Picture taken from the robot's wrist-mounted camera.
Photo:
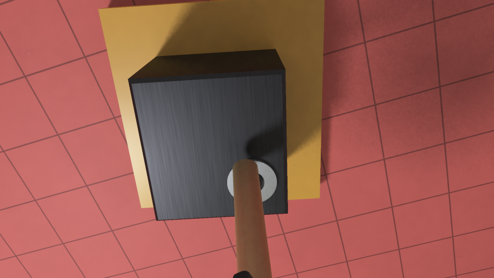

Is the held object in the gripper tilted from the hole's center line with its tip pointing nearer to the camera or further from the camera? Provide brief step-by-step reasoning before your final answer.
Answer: If it were straight, the held object would be seen about 28° from end-on
It's seen about 43° from end-on
Its tail end leans 43 - 28 = 15° further from the camera, so its tip points nearer to the camera
Answer: nearer
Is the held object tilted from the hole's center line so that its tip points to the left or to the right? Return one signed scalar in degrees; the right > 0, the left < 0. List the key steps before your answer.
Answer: Tip at [245, 168]
30 mm back along its center line: [250, 225]
If it were straight, that would be at [245, 210]
The difference has a component of 4.5 px to the right
At about 2.85 px/mm, that's 4.5 / 2.85 = 1.6 mm
Its tail end leans asin(1.6 / 30) = 3° that way, so its tip points to the left
Answer: -3
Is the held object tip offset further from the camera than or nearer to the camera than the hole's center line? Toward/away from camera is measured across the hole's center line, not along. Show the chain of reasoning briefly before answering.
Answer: Tip at [245, 168], hole at [252, 182]
Gap along the axis ≈ 7.9 mm
Pushed straight in, it lands at [245, 160]
Its miss has a component of 22.9 px nearer to the camera
Scale that way ≈ 1.95 px/mm
Offset = 22.9 / 1.95 = 11.7 mm
Answer: nearer
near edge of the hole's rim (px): [251, 171]
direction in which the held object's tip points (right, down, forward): [-0.06, -0.61, 0.79]
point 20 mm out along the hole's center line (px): [252, 208]
